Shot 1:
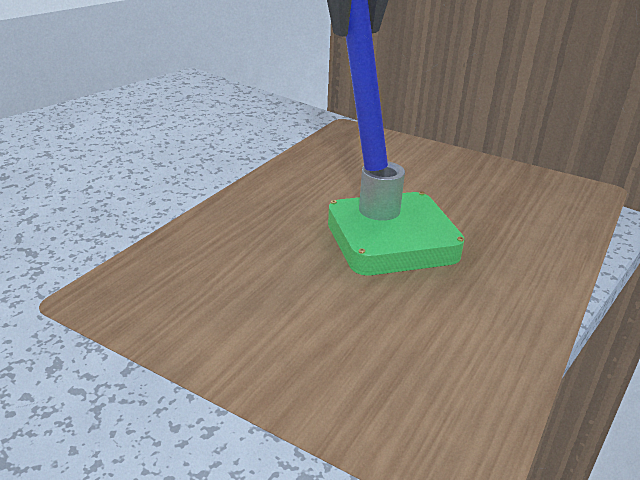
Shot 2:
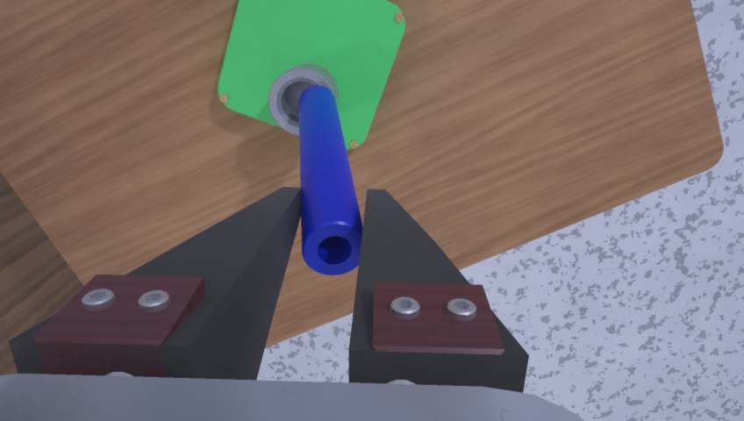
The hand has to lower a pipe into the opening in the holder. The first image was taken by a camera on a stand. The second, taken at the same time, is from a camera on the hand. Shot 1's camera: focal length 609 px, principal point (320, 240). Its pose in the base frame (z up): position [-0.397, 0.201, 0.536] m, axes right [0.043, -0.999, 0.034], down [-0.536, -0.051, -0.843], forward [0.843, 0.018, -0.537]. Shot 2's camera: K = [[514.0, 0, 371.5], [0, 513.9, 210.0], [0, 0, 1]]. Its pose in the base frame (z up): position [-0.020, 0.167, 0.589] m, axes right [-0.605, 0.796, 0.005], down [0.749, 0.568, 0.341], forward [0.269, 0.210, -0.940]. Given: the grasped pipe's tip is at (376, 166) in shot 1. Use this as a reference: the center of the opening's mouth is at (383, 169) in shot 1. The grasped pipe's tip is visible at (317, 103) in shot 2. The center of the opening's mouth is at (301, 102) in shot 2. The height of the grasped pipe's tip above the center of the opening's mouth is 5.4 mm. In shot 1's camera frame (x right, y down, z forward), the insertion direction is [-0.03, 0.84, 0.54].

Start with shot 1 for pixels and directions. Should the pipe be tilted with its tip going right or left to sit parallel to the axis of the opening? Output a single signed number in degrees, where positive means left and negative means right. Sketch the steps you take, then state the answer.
Tip at (376, 166)
50 mm back along its center line: (367, 101)
If it were straight, that would be at (381, 102)
The difference has a component of 14.5 px left
At about 1.4 px/mm, that's 14.5 / 1.4 = 10.4 mm
Its rear end leans asin(10.4 / 50) = 12° that way, so its tip points right
Answer: 12

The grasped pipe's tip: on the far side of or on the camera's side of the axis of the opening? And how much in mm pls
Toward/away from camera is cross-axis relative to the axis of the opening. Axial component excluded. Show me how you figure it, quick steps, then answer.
Tip at (376, 166), opening at (383, 169)
Gap along the axis ≈ 5.4 mm
Pushed straight in, it lands at (375, 172)
Its miss has a component of 3.5 px towards the camera
Scale that way ≈ 0.57 px/mm
Offset = 3.5 / 0.57 = 6.1 mm
Answer: camera's side, 6.1 mm

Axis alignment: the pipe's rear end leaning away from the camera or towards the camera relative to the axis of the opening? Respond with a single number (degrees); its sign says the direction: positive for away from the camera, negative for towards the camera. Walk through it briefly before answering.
Tip at (376, 166)
50 mm back along its center line: (367, 101)
If it were straight, that would be at (381, 102)
The difference has a component of 1.1 px away from the camera
At about 0.48 px/mm, that's 1.1 / 0.48 = 2.3 mm
Its rear end leans asin(2.3 / 50) = 3° that way, so its tip points towards the camera
Answer: 3

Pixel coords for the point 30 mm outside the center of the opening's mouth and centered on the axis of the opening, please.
(387, 133)

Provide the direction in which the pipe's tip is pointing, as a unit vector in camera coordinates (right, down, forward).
[0.17, 0.87, 0.47]

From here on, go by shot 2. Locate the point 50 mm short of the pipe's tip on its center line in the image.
(322, 142)

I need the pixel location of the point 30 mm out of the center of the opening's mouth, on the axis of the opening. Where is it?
(293, 112)

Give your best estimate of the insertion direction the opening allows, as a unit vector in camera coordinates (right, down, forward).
[0.00, -0.34, 0.94]

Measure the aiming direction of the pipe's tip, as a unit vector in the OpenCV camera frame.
[-0.13, -0.49, 0.86]

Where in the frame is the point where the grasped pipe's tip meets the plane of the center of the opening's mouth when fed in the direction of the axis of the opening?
(318, 101)

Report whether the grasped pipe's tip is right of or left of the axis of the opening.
right

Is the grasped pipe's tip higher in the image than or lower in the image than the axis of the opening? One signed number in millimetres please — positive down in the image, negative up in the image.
-0.6
